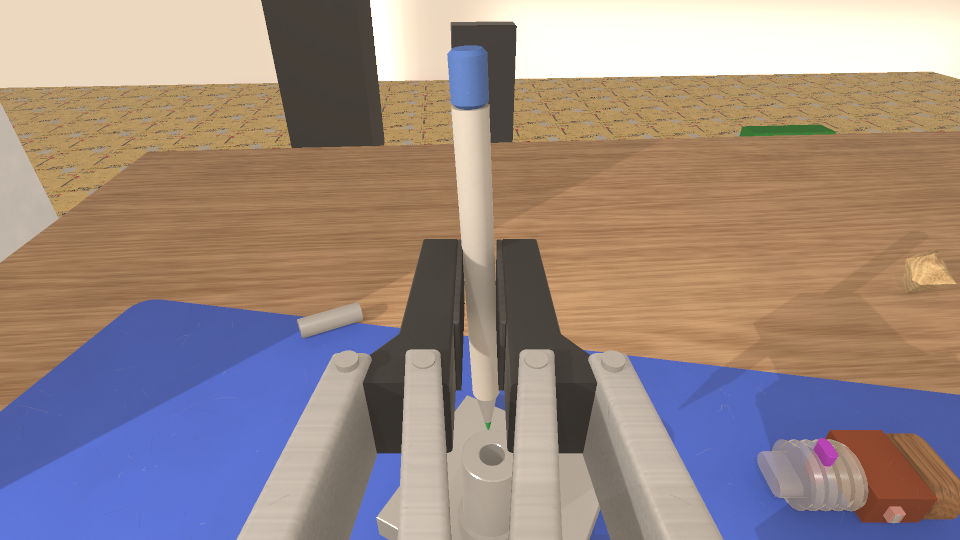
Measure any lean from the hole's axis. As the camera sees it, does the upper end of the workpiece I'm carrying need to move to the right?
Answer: Yes
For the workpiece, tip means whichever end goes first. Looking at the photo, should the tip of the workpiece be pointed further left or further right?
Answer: It should be pointed further left.
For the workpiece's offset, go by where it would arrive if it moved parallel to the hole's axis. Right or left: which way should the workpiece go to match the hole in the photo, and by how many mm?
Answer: Right, 1.5 mm
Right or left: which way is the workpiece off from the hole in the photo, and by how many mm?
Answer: Left, 1.5 mm
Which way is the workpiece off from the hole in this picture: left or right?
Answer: left
